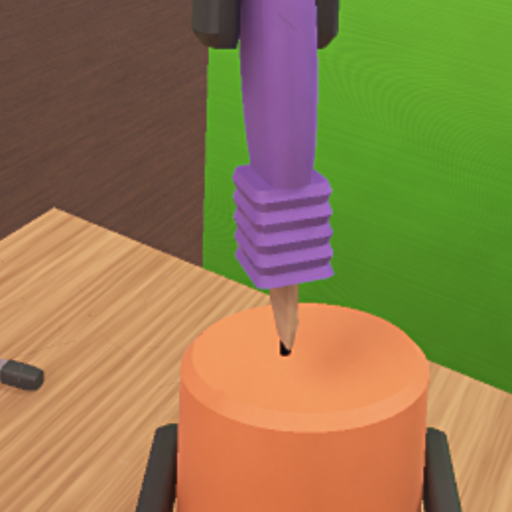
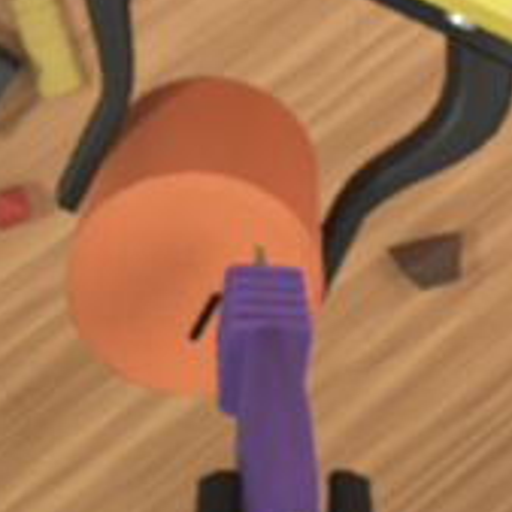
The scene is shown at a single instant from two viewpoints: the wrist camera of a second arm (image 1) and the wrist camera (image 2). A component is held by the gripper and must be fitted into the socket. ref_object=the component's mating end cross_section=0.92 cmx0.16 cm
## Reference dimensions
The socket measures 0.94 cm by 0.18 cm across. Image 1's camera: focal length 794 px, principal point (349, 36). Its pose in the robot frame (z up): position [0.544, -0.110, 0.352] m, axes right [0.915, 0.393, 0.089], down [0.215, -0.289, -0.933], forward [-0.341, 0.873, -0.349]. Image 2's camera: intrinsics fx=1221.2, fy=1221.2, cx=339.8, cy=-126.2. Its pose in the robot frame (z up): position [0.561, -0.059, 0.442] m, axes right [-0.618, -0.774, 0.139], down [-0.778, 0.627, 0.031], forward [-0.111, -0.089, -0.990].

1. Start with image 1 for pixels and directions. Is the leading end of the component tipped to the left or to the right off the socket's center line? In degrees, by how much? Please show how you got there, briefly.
Leading end at (284, 340)
30 mm back along its center line: (278, 124)
If it were straight, that would be at (294, 122)
The difference has a component of 15.4 px to the left
At about 7.61 px/mm, that's 15.4 / 7.61 = 2.0 mm
Its tail end leans asin(2.0 / 30) = 4° that way, so its leading end points to the right
=> 4° right

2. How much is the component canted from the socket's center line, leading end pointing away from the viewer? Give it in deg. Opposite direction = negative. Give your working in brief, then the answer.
Leading end at (284, 340)
30 mm back along its center line: (278, 124)
If it were straight, that would be at (294, 122)
The difference has a component of 1.5 px toward the viewer
At about 1.49 px/mm, that's 1.5 / 1.49 = 1.0 mm
Its tail end leans asin(1.0 / 30) = 2° that way, so its leading end points away from the viewer
=> 2

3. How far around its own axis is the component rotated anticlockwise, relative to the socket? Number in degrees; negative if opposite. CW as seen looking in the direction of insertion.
19

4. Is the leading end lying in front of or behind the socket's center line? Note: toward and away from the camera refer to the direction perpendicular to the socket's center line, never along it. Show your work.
Image 1: leading end at (284, 340), socket at (285, 341)
Image 2: leading end at (255, 260), socket at (205, 316)
Let g be the gap along the axis, d the offset away from image 1's camera, and s the offset to the right in image 1
s ≈ -0.1 mm
In image 1 it looks 0.1 mm out along the axis: 0.9 g + 0.44 d = 0.1
In image 2 it looks -7.8 mm out along the axis: 0.6 g + 0.75 d - 0.28 s = -7.8
Solving: g = 8.6 mm, d = -17.3 mm
=> in front

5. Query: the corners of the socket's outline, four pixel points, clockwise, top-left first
(280, 328), (292, 328), (290, 356), (278, 355)

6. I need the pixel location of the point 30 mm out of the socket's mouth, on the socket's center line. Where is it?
(293, 155)

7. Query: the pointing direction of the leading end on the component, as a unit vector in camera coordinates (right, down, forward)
[0.02, 0.99, 0.12]

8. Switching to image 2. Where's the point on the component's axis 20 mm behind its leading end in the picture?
(263, 356)

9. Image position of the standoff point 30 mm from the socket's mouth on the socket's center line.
(189, 469)

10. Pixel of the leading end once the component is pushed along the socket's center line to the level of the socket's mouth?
(256, 225)

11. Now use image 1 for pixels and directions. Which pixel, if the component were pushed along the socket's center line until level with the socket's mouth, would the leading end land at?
(282, 400)
